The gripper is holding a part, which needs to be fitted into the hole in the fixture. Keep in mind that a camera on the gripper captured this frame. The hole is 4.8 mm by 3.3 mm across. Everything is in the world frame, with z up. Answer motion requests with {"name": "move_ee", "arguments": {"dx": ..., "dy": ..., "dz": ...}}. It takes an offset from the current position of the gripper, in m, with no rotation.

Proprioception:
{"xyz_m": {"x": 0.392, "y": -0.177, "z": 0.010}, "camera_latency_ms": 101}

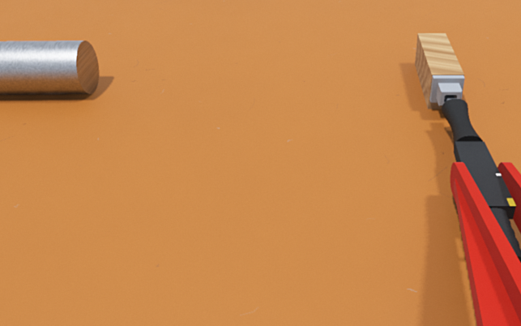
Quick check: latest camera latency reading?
101 ms
